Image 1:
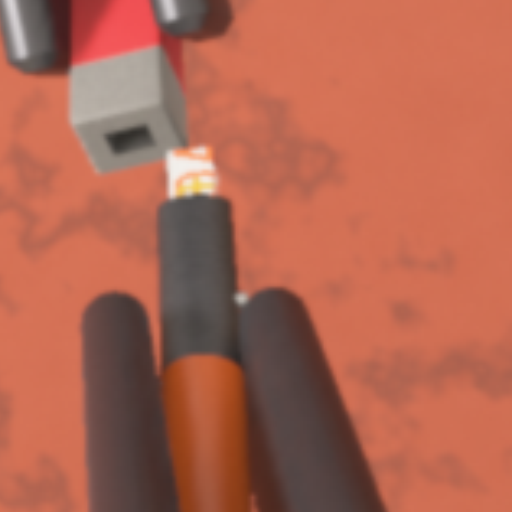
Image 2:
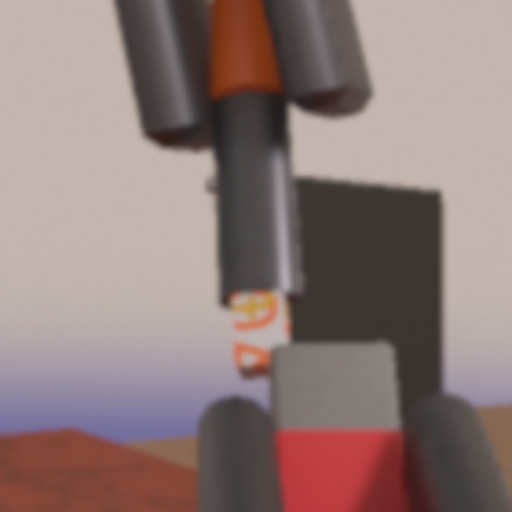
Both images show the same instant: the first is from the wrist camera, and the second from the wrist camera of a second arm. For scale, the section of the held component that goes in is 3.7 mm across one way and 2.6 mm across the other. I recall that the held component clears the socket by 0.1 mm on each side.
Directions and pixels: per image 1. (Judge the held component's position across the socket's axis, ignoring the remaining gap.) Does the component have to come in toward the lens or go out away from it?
in
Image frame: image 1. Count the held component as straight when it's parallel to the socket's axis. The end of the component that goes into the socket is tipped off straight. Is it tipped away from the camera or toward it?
away
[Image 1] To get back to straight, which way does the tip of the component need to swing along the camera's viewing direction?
Toward the camera
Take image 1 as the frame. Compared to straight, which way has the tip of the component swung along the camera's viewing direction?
Away from the camera
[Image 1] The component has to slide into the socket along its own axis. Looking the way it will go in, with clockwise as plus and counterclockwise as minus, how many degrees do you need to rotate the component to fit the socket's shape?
-10°
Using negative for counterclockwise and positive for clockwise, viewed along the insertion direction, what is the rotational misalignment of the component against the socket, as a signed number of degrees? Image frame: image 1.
+10°
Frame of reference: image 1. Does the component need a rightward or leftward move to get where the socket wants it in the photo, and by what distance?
Leftward, 5.2 mm
